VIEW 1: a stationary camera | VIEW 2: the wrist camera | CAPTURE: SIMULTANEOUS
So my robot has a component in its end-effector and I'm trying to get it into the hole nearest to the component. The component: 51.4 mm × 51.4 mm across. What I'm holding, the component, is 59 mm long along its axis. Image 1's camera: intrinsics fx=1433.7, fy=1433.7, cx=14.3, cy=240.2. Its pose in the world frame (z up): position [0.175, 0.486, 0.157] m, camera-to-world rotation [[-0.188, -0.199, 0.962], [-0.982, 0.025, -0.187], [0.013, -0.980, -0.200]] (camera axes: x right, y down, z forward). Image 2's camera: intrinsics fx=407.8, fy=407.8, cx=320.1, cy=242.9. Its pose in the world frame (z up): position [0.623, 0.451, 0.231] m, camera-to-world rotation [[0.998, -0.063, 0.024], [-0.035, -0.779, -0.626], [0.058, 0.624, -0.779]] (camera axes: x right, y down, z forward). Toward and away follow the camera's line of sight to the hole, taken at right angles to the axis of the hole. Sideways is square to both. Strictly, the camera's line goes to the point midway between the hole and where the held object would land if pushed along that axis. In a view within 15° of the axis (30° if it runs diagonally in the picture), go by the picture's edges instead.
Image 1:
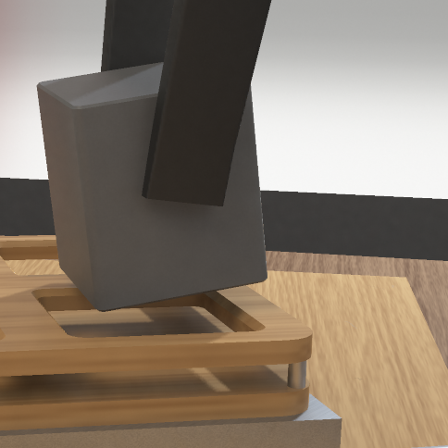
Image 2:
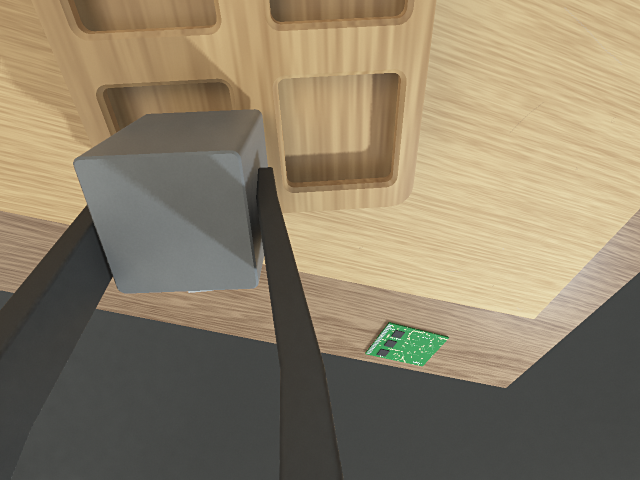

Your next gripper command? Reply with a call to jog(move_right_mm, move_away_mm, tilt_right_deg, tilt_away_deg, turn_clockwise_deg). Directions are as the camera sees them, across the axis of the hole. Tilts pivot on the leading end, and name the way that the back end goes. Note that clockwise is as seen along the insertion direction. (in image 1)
jog(-4.4, -16.2, 8, 5, 0)
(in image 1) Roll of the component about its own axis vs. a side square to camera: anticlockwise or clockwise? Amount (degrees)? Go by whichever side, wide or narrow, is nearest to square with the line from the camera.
Anticlockwise, 15°
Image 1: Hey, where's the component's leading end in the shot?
(159, 274)
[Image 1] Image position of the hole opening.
(143, 308)
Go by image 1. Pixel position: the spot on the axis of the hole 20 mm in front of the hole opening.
(145, 241)
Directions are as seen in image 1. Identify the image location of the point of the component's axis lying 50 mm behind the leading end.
(141, 111)
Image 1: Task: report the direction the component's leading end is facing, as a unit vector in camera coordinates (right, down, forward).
[0.13, 0.96, 0.27]
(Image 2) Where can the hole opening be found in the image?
(179, 146)
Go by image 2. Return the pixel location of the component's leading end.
(212, 168)
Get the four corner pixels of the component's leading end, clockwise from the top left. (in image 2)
(143, 115), (260, 110), (272, 215), (170, 219)
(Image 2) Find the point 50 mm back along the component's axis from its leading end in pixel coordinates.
(180, 217)
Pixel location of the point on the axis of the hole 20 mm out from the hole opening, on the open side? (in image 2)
(168, 166)
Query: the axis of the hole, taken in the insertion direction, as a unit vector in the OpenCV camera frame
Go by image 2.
[-0.06, -0.62, 0.78]
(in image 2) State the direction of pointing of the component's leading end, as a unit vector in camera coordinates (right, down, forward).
[-0.01, -0.50, 0.87]
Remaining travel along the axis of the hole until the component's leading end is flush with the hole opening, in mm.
6.9 mm
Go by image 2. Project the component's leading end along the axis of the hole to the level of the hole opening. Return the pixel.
(214, 161)
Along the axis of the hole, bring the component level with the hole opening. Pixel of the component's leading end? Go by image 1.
(158, 296)
